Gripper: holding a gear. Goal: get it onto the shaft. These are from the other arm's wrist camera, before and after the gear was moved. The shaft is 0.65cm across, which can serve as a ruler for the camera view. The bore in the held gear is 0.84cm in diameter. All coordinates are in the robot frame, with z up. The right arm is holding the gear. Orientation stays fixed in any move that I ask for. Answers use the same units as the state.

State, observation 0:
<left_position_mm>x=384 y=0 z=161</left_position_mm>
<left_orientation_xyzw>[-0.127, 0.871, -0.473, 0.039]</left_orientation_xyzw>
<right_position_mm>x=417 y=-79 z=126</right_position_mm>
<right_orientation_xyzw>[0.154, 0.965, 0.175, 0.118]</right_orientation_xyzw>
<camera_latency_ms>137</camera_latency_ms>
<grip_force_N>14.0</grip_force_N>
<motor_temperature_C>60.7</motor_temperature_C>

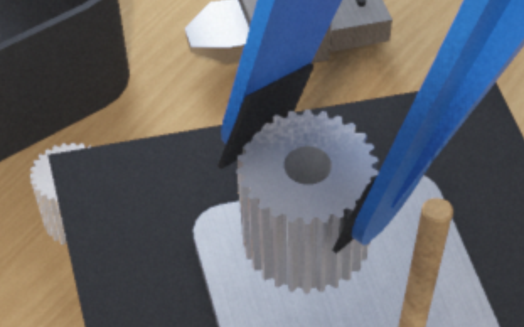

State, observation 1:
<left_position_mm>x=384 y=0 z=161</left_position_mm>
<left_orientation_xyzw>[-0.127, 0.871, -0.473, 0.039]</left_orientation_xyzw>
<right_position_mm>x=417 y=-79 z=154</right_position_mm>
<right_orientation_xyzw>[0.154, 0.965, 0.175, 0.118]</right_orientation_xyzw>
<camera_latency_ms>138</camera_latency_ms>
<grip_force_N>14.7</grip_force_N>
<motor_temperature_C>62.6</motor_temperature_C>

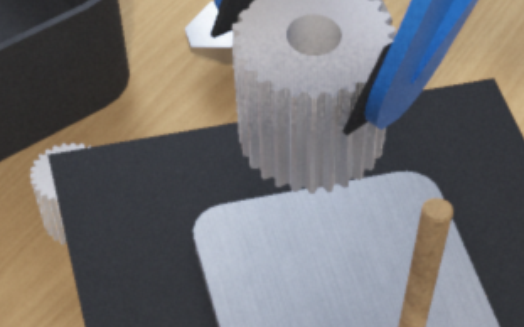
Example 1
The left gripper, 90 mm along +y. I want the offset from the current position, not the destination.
x=0 y=90 z=0
